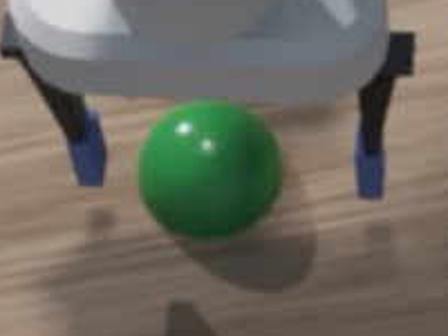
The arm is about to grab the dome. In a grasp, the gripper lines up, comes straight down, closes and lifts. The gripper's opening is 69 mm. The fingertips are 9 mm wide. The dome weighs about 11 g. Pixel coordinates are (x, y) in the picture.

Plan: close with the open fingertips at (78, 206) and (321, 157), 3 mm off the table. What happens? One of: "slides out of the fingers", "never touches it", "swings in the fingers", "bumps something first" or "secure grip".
secure grip
